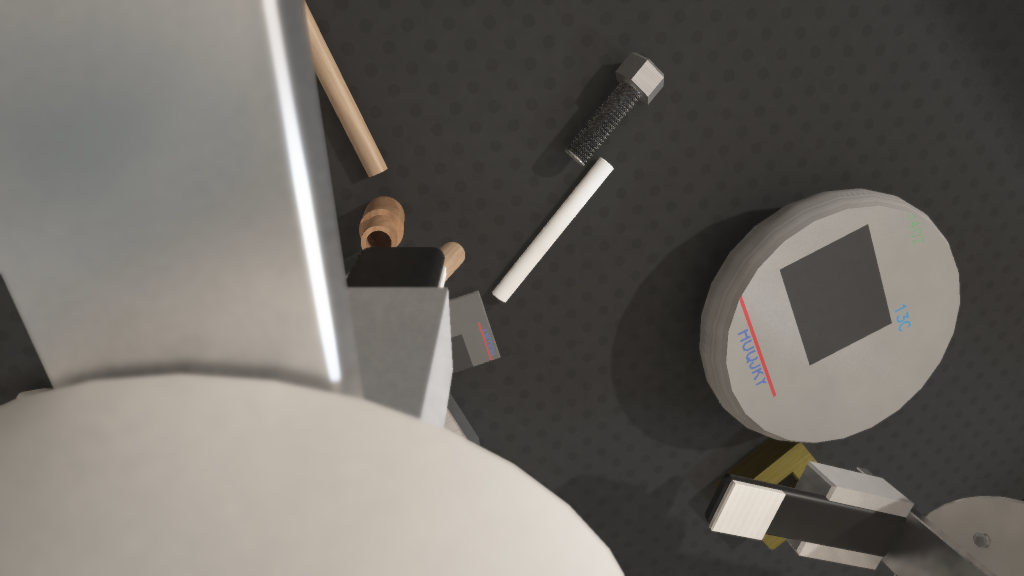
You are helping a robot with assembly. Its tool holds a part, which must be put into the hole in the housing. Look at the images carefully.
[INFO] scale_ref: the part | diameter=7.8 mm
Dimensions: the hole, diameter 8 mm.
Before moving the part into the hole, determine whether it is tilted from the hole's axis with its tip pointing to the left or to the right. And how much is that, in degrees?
20° right
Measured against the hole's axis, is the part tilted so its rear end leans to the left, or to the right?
left
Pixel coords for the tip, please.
(452, 254)
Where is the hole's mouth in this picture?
(378, 242)
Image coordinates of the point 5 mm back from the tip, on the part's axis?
(448, 258)
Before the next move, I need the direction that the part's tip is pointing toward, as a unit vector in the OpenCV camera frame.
[0.18, -0.32, 0.93]
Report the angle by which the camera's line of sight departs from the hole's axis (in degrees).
14
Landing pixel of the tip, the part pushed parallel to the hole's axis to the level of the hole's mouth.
(449, 242)
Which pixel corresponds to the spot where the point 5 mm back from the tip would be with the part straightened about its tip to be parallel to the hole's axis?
(453, 258)
